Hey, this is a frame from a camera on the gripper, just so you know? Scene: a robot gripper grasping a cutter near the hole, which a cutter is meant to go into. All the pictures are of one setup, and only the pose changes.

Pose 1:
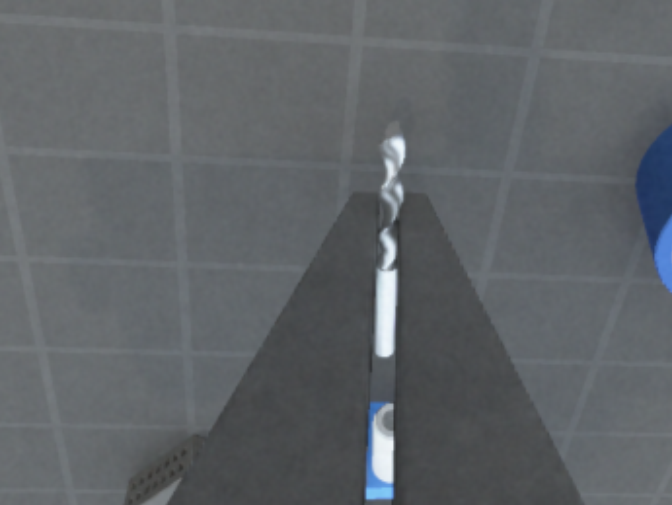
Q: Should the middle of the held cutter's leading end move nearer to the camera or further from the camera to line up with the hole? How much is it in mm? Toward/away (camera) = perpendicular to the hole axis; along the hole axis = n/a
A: Further, 2.1 mm
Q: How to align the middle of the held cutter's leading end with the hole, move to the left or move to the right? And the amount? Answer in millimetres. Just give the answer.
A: Right, 2.0 mm
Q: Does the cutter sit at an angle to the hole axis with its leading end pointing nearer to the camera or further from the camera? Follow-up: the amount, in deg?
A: Nearer, 1 deg
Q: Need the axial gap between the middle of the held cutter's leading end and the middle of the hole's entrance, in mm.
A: 26.2 mm

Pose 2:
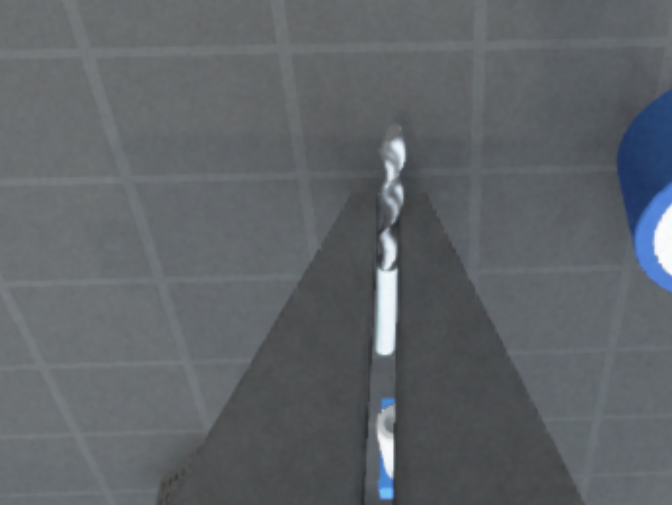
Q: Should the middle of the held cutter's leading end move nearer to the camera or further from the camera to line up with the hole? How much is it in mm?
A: Nearer, 2.6 mm
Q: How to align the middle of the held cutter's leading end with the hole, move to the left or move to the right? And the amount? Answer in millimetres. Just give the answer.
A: Left, 0.9 mm
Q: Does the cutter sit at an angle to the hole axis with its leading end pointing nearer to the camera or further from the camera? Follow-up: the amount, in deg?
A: Nearer, 1 deg
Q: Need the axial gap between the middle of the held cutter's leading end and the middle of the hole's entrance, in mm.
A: 20.7 mm

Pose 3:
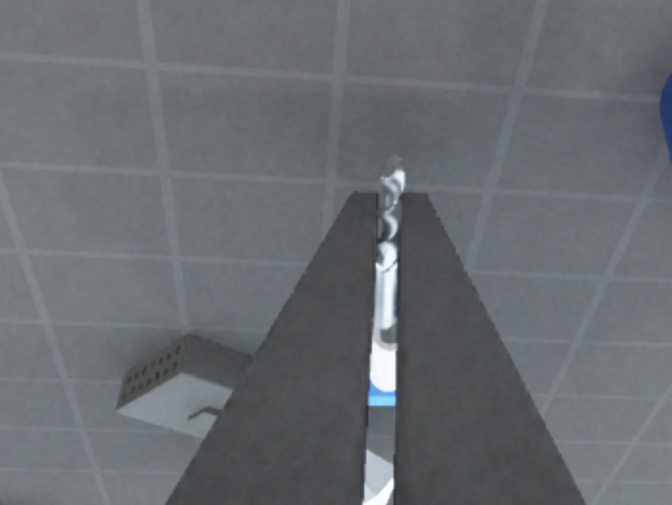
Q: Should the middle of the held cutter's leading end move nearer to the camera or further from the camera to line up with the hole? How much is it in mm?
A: Nearer, 0.3 mm
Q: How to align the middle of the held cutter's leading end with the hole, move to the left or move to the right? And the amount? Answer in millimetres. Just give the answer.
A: Right, 1.3 mm
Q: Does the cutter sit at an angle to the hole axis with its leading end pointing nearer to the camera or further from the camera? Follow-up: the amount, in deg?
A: Further, 4 deg
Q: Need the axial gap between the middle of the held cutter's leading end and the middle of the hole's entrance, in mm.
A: 4.6 mm

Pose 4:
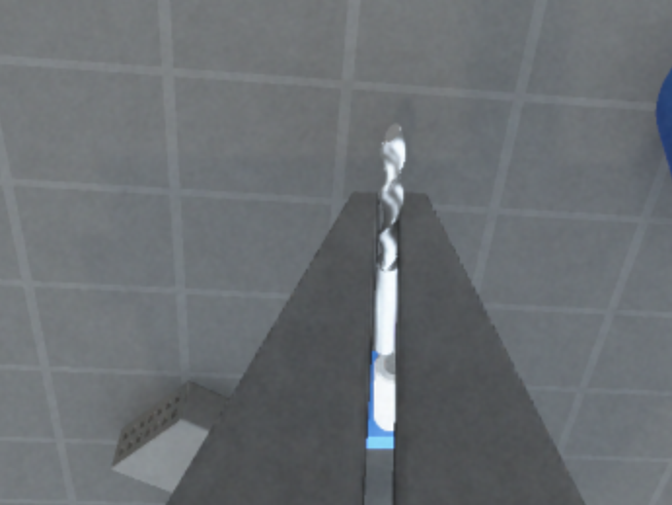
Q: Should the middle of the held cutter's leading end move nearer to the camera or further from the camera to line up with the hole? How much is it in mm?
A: Further, 2.2 mm
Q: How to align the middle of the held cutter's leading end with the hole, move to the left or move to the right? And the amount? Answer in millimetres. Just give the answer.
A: Right, 1.9 mm
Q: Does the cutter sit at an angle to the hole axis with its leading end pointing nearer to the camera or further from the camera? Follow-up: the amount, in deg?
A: 0 deg
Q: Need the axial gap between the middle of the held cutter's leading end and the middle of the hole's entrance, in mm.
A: 8.8 mm

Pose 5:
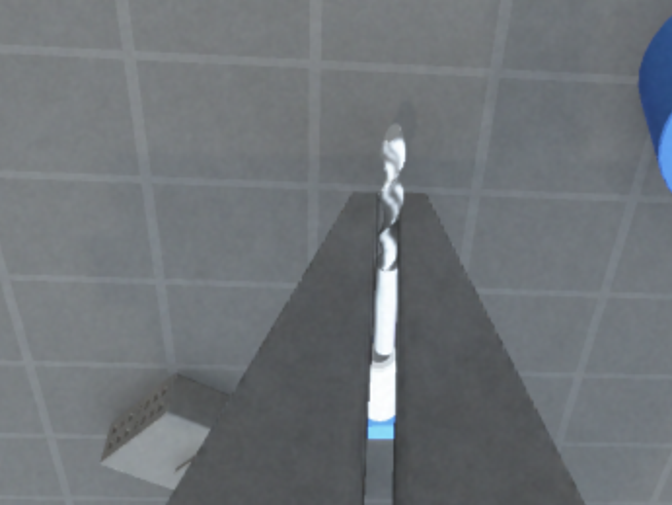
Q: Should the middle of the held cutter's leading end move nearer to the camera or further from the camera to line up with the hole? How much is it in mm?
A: Further, 0.8 mm
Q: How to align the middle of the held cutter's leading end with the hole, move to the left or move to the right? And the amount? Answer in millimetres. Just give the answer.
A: Left, 0.9 mm
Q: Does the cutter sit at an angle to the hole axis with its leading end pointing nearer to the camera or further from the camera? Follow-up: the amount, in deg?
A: 0 deg
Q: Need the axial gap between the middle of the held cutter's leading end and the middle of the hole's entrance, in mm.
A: 3.0 mm

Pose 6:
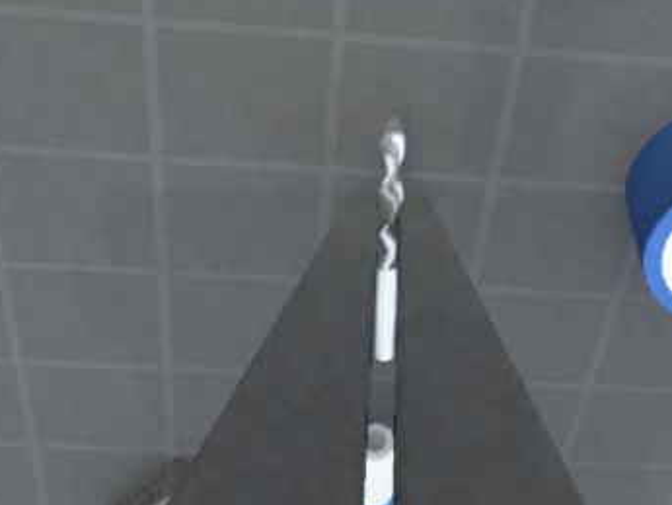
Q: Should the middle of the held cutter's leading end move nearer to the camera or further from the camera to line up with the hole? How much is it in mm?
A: Nearer, 0.8 mm
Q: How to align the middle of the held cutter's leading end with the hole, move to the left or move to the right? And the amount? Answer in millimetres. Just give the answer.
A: Left, 0.9 mm
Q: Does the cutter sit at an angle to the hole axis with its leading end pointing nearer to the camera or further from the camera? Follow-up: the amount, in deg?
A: 0 deg
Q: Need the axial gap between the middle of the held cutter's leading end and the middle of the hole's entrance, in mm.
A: 24.4 mm

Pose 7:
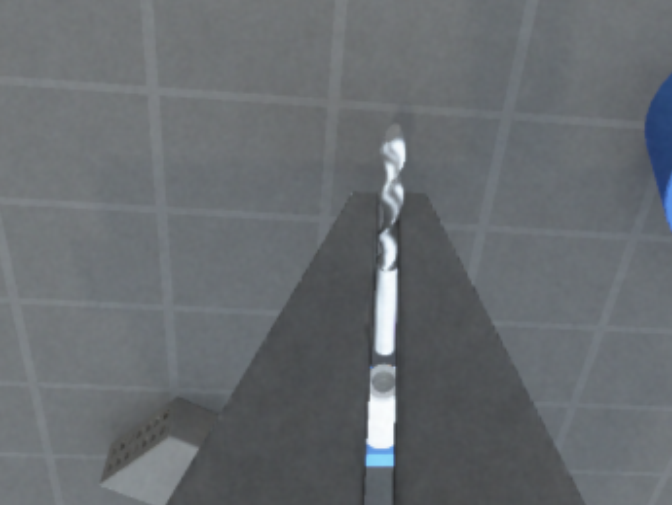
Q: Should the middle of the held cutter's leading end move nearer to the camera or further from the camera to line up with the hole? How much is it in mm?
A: 0.0 mm
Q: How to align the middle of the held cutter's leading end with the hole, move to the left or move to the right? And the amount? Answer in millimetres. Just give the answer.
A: 0.0 mm
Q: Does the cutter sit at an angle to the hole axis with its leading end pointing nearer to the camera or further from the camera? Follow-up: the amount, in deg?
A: 0 deg
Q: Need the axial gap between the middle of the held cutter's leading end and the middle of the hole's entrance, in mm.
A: 10.7 mm

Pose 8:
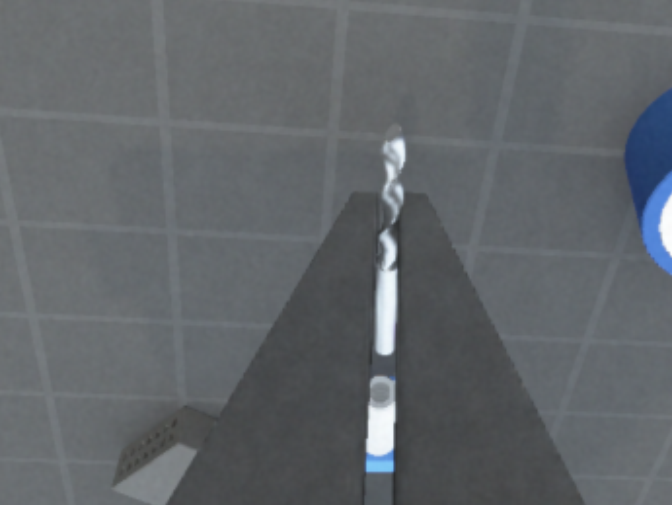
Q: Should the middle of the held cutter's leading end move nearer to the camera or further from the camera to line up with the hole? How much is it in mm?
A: Further, 4.5 mm
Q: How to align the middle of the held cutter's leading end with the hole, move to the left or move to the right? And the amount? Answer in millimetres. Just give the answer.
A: Left, 0.5 mm
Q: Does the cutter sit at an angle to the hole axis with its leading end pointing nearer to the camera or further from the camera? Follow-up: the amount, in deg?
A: 0 deg
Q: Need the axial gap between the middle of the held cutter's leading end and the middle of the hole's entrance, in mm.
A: 21.9 mm
